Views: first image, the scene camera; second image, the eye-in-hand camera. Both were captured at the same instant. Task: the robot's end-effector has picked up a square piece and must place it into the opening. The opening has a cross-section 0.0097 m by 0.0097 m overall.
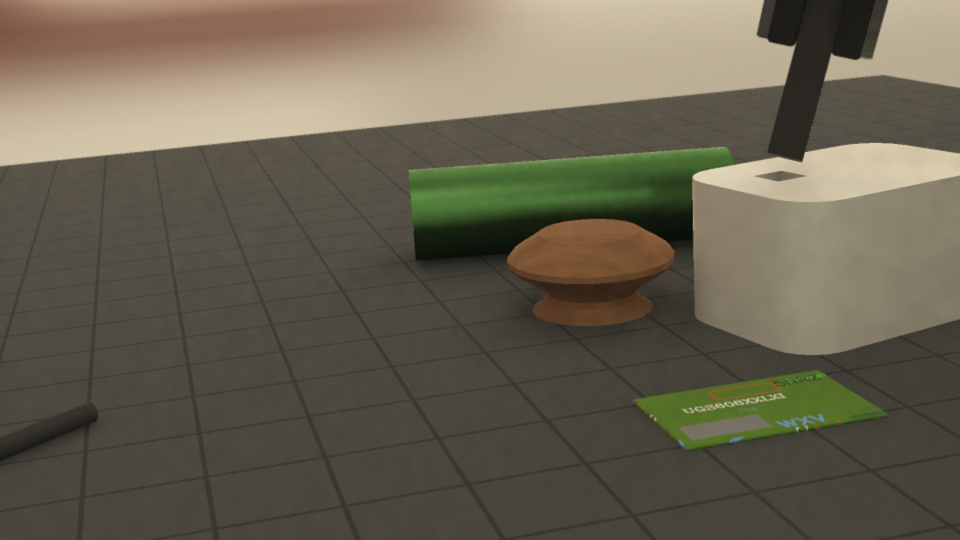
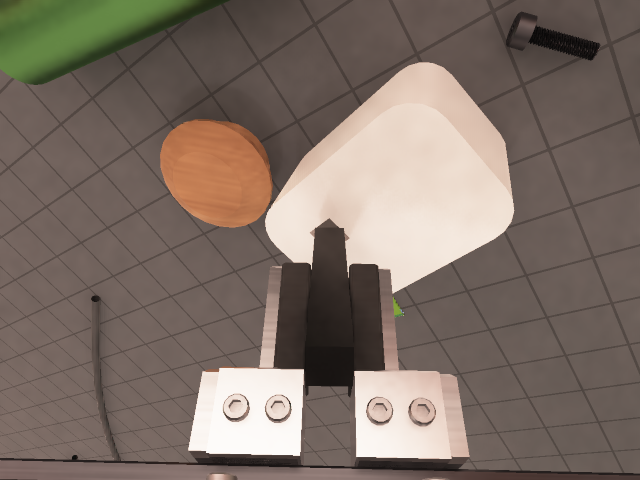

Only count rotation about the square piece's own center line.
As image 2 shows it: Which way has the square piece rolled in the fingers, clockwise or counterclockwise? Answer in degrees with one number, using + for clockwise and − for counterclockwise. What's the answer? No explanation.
-1
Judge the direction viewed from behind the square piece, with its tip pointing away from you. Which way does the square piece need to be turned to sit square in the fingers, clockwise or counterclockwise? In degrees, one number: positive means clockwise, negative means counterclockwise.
1
